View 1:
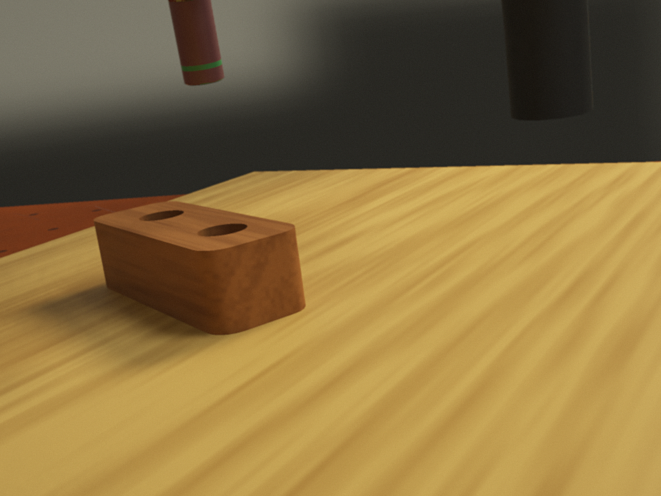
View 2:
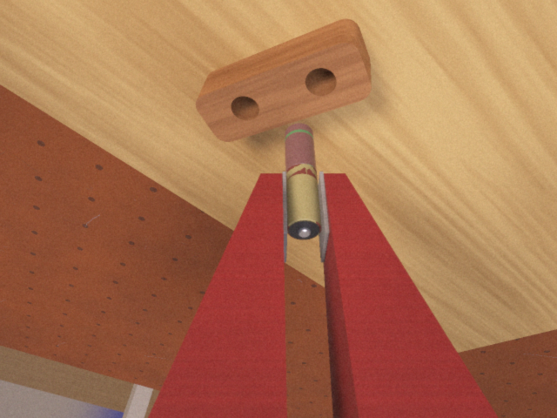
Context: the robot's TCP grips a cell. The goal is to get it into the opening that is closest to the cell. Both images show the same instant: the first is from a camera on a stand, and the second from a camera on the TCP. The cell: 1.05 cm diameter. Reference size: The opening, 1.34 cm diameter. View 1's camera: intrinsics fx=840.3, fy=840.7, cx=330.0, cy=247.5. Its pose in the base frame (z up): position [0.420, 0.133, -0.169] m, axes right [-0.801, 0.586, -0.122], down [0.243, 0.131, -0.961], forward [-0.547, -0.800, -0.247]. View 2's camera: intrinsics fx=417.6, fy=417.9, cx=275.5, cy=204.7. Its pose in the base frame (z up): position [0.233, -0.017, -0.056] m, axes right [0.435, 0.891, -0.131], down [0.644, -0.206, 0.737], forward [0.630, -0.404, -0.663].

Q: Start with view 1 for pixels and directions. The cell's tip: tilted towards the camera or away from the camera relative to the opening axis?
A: Away
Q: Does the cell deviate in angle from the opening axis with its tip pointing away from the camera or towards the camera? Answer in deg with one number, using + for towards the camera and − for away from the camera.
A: -7.5
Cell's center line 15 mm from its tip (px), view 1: (193, 22)
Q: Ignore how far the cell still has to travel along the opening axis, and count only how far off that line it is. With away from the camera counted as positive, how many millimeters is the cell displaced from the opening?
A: 5.9 mm
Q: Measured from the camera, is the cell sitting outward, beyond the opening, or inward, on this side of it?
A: Outward
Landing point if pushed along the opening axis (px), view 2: (307, 77)
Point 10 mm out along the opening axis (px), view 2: (319, 95)
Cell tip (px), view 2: (298, 133)
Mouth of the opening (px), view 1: (222, 229)
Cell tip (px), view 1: (204, 81)
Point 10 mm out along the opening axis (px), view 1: (216, 192)
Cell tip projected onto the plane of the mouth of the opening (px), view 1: (227, 224)
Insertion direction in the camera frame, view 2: [0.13, -0.74, 0.66]
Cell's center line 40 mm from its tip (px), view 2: (303, 220)
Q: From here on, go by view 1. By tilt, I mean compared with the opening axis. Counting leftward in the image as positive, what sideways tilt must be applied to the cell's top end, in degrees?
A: -1.6°
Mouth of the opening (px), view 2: (320, 82)
